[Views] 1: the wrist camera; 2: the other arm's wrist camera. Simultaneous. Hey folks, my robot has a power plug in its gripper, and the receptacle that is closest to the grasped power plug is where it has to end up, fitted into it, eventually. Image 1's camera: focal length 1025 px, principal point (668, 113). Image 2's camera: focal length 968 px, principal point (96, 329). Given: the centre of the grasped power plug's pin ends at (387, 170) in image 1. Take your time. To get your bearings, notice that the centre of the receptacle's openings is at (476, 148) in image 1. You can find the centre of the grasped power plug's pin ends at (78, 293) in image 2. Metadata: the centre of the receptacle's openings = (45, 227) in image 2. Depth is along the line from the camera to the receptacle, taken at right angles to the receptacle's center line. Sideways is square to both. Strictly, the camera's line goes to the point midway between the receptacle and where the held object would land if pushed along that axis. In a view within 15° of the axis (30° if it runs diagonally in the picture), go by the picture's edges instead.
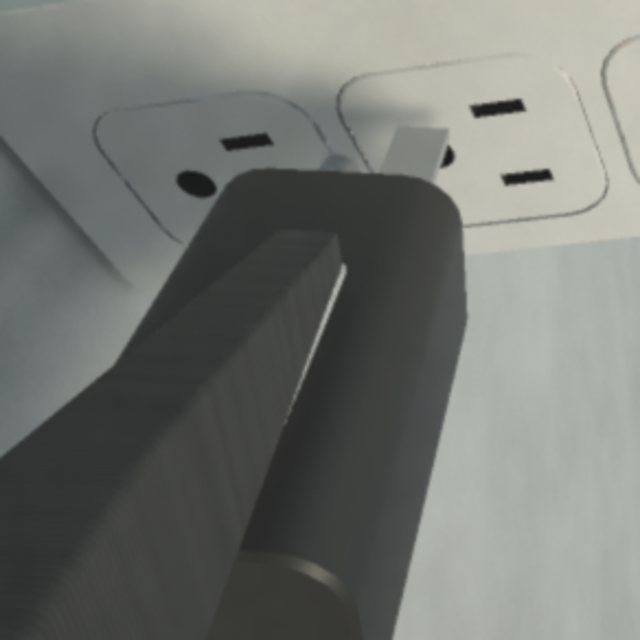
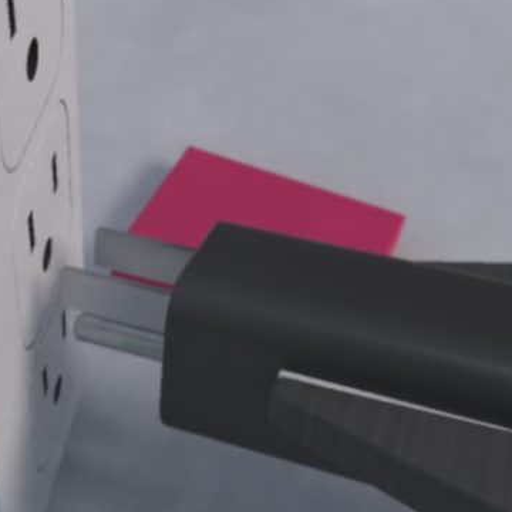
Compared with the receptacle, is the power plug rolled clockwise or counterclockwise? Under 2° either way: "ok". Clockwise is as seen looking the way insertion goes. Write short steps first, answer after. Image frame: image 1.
Across its leading end, its midline runs from (322, 166) to (451, 173)
Matched to the receptacle, that would run from (326, 180) to (448, 159)
So it's rolled about 15° clockwise
Final answer: clockwise
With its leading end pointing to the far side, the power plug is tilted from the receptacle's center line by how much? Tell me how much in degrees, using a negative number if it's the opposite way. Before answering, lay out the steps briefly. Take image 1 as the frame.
Leading end at (387, 170)
30 mm back along its center line: (319, 337)
If it were straight, that would be at (317, 370)
The difference has a component of 28.5 px to the near side
At about 5.28 px/mm, that's 28.5 / 5.28 = 5.4 mm
Its rear end leans asin(5.4 / 30) = 10° that way, so its leading end points to the far side
Final answer: 10
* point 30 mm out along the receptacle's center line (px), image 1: (427, 336)
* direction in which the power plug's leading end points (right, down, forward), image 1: [0.00, -0.53, 0.85]
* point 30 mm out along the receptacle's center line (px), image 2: (245, 259)
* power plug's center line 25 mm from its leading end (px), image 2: (234, 332)
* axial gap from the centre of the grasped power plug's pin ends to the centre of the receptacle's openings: 5.7 mm
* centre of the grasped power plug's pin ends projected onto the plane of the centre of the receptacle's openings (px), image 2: (43, 287)
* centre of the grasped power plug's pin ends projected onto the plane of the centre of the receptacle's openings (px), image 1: (397, 139)
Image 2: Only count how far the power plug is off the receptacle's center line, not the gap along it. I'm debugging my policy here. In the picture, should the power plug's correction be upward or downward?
Upward
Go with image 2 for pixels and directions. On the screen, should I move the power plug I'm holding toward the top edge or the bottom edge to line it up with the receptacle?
top
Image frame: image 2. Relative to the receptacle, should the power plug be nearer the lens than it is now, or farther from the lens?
Nearer
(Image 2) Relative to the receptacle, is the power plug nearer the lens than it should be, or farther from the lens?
Farther
